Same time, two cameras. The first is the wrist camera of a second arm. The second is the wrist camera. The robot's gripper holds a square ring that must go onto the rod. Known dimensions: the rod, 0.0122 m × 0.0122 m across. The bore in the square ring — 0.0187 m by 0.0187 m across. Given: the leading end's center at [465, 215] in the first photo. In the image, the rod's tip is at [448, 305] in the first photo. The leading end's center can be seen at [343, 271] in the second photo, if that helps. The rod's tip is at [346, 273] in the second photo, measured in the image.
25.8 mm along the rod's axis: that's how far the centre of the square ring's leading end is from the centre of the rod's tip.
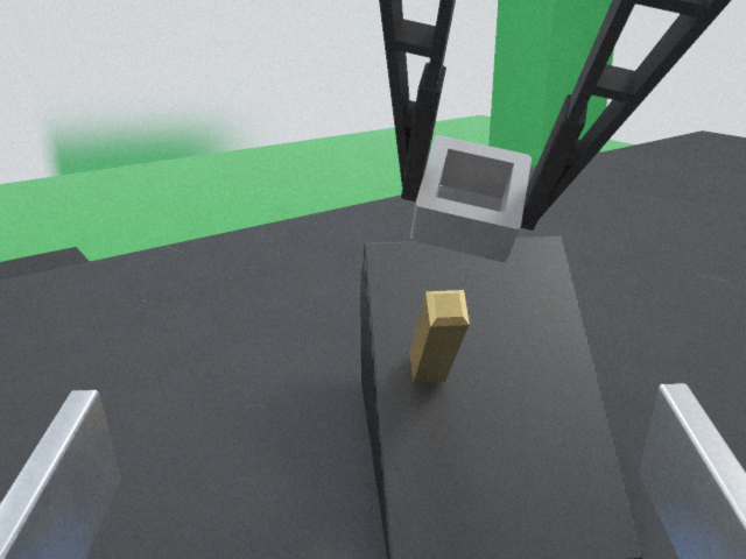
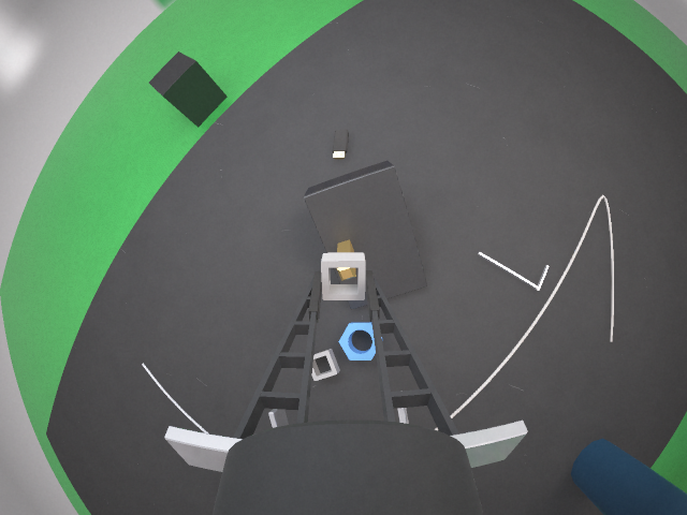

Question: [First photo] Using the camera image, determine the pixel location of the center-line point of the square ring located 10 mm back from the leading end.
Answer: [472, 191]
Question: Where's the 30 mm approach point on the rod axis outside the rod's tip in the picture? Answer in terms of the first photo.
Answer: [465, 254]
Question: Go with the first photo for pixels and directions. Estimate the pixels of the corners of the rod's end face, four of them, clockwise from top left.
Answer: [433, 294], [459, 292], [463, 316], [436, 317]
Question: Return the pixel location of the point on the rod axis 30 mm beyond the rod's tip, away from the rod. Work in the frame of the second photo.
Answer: [347, 294]
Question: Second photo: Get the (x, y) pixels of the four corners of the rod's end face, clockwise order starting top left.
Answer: [339, 271], [349, 268], [353, 276], [343, 279]
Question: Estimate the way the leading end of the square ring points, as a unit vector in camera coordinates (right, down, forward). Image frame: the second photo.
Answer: [0.01, -0.36, 0.93]
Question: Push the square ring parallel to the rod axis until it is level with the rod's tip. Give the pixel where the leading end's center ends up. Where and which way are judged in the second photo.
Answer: [343, 255]
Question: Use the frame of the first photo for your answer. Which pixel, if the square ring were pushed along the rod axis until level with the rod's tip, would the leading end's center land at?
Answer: [451, 260]
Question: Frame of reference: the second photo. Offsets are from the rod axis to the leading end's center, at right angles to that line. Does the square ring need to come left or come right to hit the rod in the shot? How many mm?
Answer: Right, 1.9 mm
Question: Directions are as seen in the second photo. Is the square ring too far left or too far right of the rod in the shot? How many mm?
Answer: Left, 1.9 mm
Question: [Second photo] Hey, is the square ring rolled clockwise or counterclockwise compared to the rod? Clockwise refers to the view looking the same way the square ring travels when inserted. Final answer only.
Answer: clockwise
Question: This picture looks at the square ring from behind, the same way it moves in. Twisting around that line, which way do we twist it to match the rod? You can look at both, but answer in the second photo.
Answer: Counterclockwise.
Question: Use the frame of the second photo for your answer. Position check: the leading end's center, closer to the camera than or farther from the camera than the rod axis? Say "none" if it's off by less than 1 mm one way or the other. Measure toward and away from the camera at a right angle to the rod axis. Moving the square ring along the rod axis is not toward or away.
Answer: closer
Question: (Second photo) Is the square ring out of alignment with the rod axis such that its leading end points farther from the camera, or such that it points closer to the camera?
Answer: farther
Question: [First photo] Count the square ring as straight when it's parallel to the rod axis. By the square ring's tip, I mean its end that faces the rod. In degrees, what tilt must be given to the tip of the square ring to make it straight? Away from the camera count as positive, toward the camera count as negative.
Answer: +5°
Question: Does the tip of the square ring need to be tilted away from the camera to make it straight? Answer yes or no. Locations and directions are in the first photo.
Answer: yes
